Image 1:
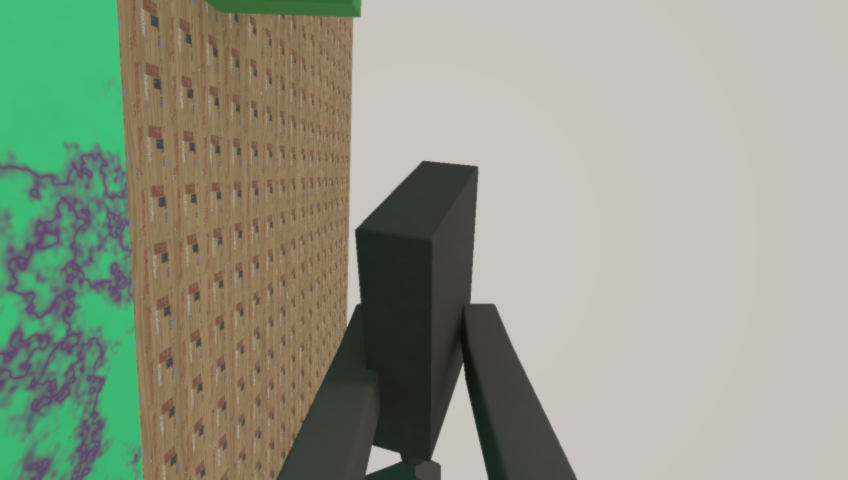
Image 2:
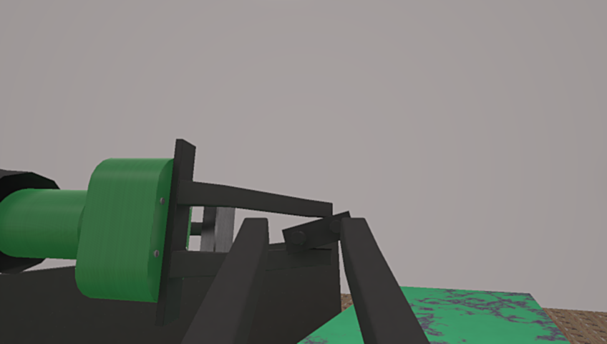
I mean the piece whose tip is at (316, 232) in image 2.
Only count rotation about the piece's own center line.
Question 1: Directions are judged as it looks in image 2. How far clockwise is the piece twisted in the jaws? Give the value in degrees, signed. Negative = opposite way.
-17
